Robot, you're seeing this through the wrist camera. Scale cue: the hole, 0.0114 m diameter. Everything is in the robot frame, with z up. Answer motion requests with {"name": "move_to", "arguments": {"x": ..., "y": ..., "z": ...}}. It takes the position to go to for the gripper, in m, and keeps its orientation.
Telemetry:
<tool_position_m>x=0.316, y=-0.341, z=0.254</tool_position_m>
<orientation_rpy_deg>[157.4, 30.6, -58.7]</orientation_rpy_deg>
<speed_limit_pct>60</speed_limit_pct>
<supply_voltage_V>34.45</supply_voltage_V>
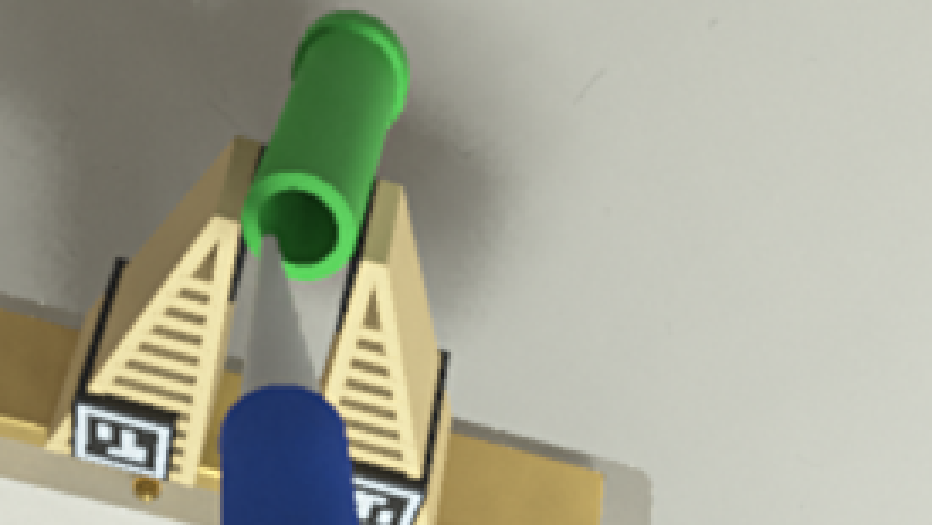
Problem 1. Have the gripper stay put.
{"name": "move_to", "arguments": {"x": 0.316, "y": -0.341, "z": 0.254}}
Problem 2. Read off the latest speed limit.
60%
